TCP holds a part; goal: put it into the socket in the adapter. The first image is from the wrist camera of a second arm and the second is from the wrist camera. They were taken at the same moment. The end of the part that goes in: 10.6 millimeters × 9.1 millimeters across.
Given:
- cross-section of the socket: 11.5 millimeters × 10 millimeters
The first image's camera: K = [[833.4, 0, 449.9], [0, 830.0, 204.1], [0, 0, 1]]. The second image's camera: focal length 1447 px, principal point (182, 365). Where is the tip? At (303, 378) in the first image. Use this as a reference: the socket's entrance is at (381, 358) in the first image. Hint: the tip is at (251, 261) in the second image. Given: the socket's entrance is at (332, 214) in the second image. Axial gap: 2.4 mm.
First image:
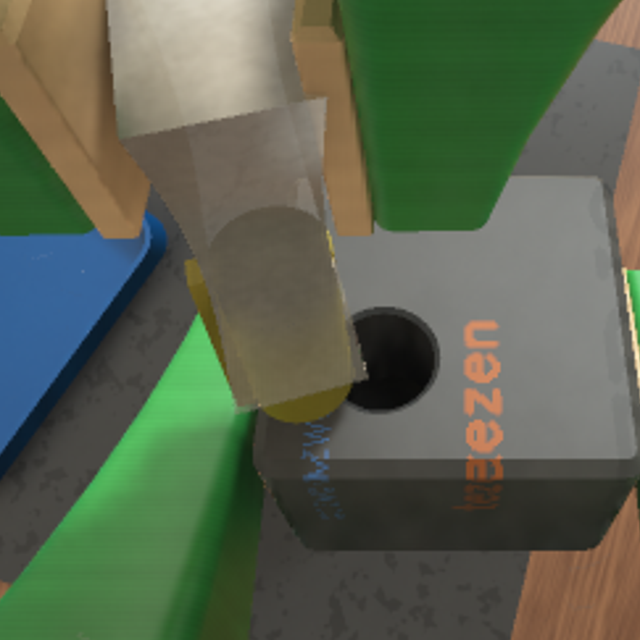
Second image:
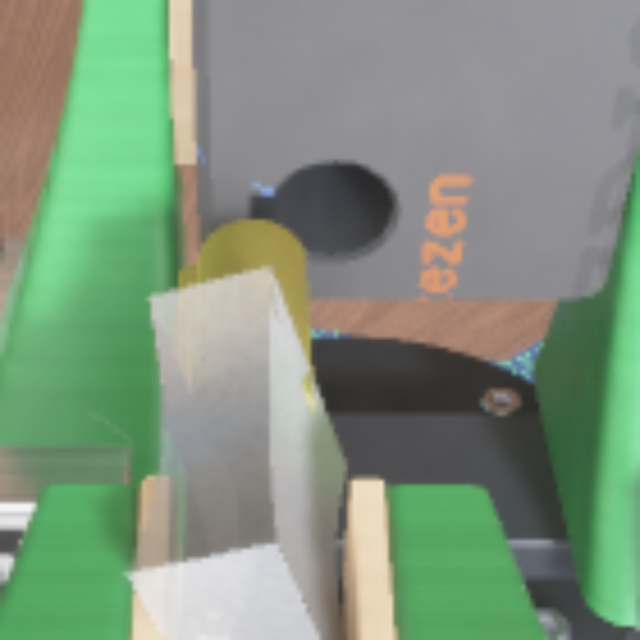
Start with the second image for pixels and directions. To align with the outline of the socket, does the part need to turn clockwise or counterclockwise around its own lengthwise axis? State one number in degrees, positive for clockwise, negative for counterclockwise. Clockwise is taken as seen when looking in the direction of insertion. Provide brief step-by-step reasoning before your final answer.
Across its tip, its midline runs from (195, 275) to (309, 246)
Matched to the socket, that would run from (191, 261) to (311, 260)
So it's rolled about 18° counterclockwise
Answer: +18

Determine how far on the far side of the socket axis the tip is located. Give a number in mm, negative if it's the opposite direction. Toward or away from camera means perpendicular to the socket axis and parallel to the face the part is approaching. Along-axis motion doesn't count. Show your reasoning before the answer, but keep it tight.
The second image: tip at (251, 261), socket at (332, 214)
The first image: tip at (303, 378), socket at (381, 358)
Let g be the gap along the axis, d the offset away from the second image's camera, and s the offset to the right in the second image
s ≈ -6.9 mm
In the second image it looks 3.4 mm out along the axis: 0.64 g + 0.76 d + 0.03 s = 3.4
In the first image it looks -0.6 mm out along the axis: 0.43 g - 0.89 d - 0.13 s = -0.6
Solving: g = 2.3 mm, d = 2.8 mm
Answer: +2.8

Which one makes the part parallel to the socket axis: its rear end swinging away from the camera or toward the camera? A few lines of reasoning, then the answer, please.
Tip at (251, 261)
30 mm back along its center line: (253, 525)
If it were straight, that would be at (252, 549)
The difference has a component of 23.2 px toward the camera
At about 8.88 px/mm, that's 23.2 / 8.88 = 2.6 mm
Its rear end leans asin(2.6 / 30) = 5° that way, so its tip points away from the camera
Answer: away

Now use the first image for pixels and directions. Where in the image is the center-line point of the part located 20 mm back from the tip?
(267, 242)

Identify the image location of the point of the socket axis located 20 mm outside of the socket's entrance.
(363, 244)

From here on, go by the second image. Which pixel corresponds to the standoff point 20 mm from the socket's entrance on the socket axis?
(343, 389)

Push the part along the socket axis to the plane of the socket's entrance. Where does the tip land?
(251, 242)

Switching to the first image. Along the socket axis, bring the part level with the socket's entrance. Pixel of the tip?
(307, 388)

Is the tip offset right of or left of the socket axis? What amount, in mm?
7.3 mm left

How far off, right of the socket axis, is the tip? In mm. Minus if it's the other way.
-7.3

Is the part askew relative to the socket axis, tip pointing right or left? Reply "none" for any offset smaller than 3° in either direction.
none

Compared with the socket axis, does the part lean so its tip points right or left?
left
